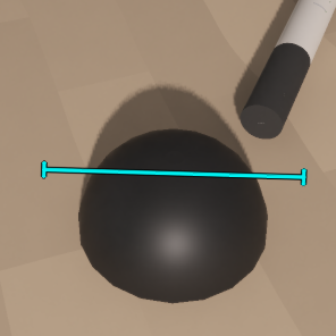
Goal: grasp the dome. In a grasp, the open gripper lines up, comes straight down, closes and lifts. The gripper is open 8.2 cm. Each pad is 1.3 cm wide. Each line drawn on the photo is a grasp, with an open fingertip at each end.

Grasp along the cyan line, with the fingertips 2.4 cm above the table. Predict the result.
It slips out of the fingers as they lift.
